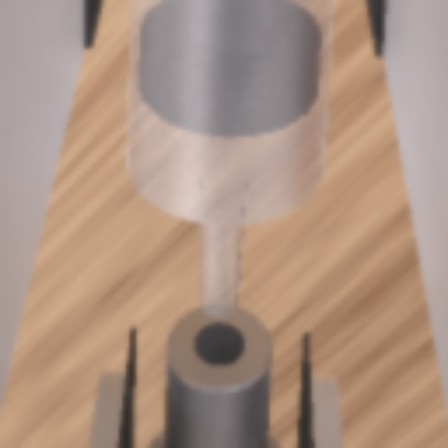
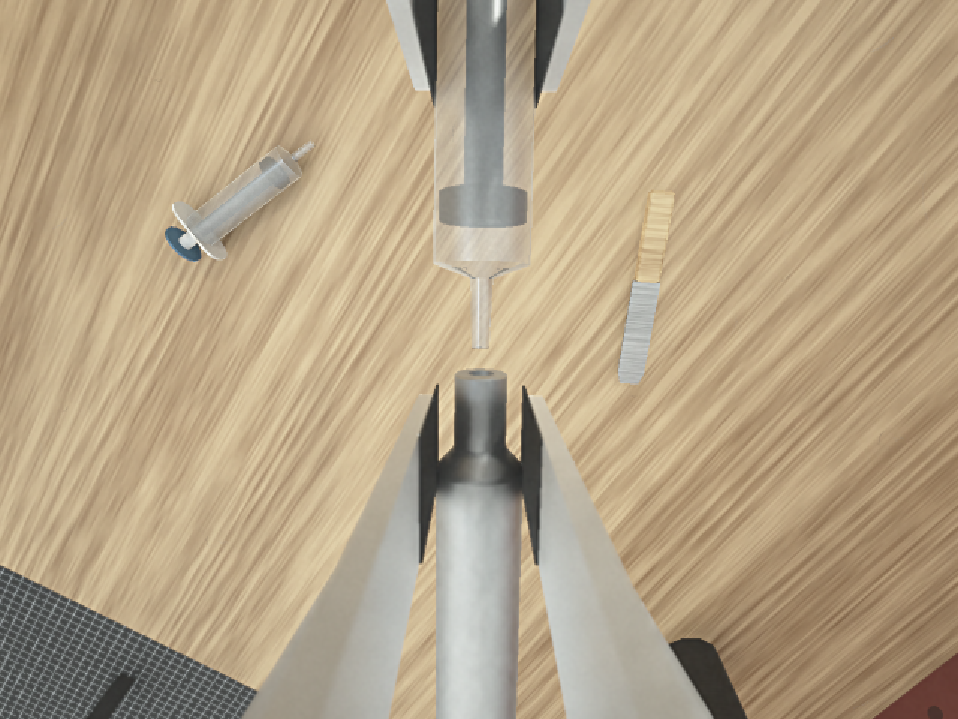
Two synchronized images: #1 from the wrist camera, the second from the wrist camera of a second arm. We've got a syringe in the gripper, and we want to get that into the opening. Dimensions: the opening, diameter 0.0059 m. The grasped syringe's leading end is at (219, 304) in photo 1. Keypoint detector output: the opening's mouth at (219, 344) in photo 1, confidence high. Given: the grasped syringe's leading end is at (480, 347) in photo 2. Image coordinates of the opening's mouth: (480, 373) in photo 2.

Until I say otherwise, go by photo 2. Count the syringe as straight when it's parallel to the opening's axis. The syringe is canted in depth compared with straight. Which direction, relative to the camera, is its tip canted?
Toward the camera
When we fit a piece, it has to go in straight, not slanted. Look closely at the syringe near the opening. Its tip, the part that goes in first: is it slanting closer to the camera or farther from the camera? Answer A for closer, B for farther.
A
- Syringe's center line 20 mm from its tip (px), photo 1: (226, 145)
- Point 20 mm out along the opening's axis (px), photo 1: (225, 199)
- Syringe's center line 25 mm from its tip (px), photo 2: (482, 234)
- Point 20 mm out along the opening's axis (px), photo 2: (482, 284)
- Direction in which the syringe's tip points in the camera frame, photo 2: [-0.02, 1.00, 0.09]
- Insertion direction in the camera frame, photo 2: [-0.01, 0.98, 0.18]
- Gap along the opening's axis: 5.9 mm
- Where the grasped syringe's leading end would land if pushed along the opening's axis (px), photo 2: (480, 373)
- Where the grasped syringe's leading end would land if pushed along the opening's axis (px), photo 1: (217, 345)
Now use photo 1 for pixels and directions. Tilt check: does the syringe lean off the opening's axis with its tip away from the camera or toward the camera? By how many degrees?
5 deg toward
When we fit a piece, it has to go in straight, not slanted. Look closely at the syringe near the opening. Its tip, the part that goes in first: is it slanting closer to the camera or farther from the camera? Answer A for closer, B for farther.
A
